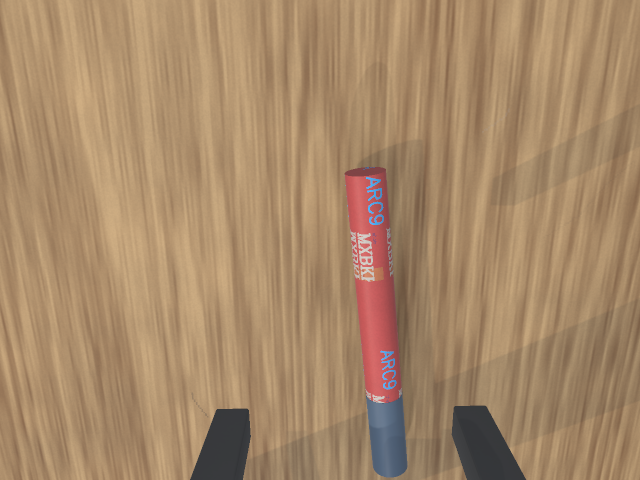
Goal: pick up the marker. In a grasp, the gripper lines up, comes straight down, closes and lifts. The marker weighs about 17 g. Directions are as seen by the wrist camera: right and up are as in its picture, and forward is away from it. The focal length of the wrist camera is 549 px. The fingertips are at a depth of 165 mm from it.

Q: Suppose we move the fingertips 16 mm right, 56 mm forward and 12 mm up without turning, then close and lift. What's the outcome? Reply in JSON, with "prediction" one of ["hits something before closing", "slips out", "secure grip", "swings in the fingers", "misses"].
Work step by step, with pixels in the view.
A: Open fingertips: (307, 346) and (459, 344)
Their height above the table: 22 mm
Way in: clear.
Between the pads: nothing. They close 6 mm short of it.
Answer: {"prediction": "misses"}

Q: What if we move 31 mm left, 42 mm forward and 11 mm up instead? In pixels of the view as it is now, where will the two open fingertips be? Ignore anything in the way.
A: (182, 356) and (343, 354)

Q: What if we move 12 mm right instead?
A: (288, 423) and (491, 421)

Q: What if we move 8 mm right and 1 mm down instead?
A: (275, 428) and (478, 425)

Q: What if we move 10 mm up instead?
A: (249, 389) and (452, 386)

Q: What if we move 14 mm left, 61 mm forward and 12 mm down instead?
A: (236, 404) and (383, 402)

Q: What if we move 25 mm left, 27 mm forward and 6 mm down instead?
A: (189, 415) and (362, 413)

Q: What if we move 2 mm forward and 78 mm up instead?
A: (250, 165) and (451, 162)
